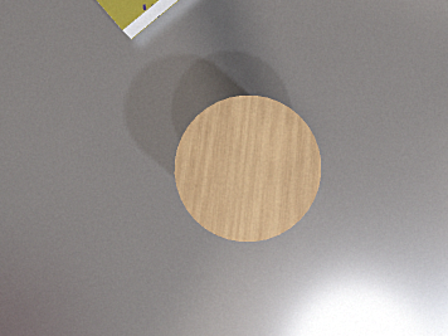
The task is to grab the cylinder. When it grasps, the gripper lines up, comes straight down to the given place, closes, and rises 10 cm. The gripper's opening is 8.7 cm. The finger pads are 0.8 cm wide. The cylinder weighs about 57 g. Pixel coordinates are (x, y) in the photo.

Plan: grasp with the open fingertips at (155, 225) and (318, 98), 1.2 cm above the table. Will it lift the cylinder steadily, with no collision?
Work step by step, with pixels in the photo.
Way in: clear.
The fingers overlap it by 3.9 cm from their tips.
Width at the pads: 4.7 cm
Once gripped, the pads press on it about 10° from head-on.
Weight: about 57 g
Center of mass: (254, 171), 0.9 cm horizontally from the middle of where it's gripped
The pads can hold that.
Answer: Yes.
